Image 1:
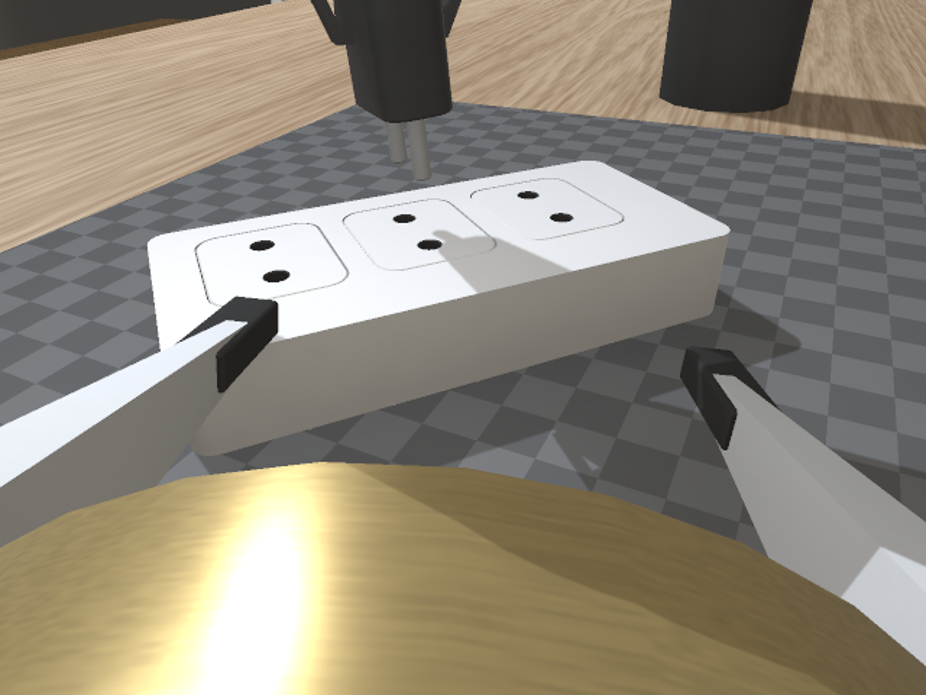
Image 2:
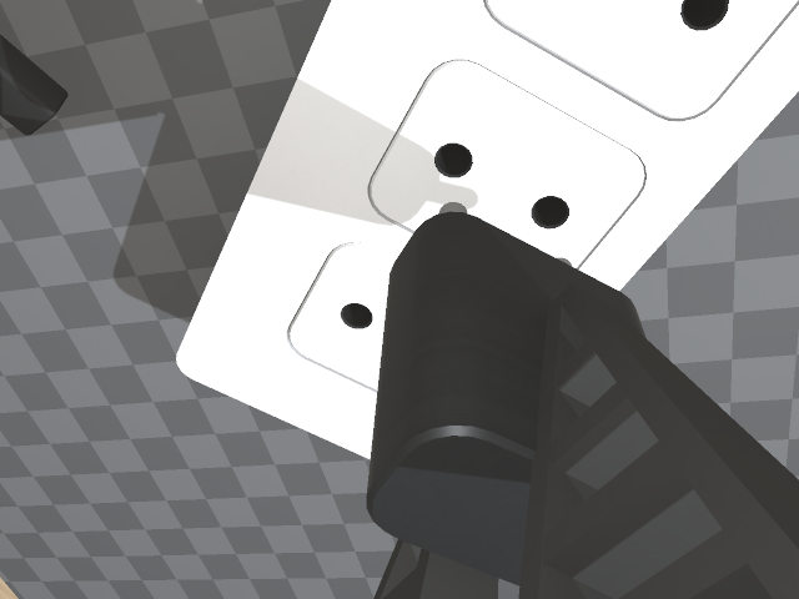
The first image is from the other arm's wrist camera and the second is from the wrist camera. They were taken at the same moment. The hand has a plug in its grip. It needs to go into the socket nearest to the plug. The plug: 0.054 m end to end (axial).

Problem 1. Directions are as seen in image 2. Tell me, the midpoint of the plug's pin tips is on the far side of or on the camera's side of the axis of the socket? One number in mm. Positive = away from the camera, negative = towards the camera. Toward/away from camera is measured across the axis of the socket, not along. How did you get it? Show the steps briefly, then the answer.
Image 2: leading end at [506, 240], socket at [502, 187]
Image 1: leading end at [410, 169], socket at [416, 231]
Let g be the gap along the axis, d the offset away from image 2's camera, and s the offset to the right in image 2
s ≈ 1.1 mm
In image 2 it looks 8.1 mm out along the axis: 0.47 g + 0.88 d - 0.01 s = 8.1
In image 1 it looks 15.4 mm out along the axis: 0.92 g + 0.3 d + 0.27 s = 15.4
Solving: g = 16.2 mm, d = 0.5 mm
Answer: 0.5

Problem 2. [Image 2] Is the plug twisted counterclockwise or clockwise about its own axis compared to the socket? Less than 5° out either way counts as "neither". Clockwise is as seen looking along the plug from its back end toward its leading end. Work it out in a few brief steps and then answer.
Across its leading end, its midline runs from [441, 207] to [568, 273]
Matched to the socket, that would run from [439, 209] to [570, 271]
So it's rolled about 2° clockwise
Answer: neither

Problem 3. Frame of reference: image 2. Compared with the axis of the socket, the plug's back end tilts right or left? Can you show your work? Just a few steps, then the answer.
Leading end at [506, 240]
30 mm back along its center line: [523, 369]
If it were straight, that would be at [500, 371]
The difference has a component of 22.8 px right
At about 8.36 px/mm, that's 22.8 / 8.36 = 2.7 mm
Its back end leans asin(2.7 / 30) = 5° that way, so its leading end points left
Answer: Right

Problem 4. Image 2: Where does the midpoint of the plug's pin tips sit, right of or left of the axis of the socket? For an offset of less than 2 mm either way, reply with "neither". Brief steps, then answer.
Leading end at [506, 240], socket at [502, 187]
Gap along the axis ≈ 16.3 mm
Pushed straight in, it lands at [509, 190]
Its miss has a component of 6.8 px right
Scale that way ≈ 5.96 px/mm
Offset = 6.8 / 5.96 = 1.1 mm
Answer: neither

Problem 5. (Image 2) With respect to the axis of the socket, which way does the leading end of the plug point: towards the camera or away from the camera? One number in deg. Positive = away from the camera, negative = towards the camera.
1

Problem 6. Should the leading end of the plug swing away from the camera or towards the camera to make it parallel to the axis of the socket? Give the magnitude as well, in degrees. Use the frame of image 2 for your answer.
1° towards
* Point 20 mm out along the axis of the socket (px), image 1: [411, 156]
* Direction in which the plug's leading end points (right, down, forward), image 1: [0.10, 0.85, 0.51]
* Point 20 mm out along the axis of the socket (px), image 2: [498, 250]
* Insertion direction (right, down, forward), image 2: [0.14, -0.59, 0.80]
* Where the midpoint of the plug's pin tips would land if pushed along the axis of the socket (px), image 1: [414, 229]
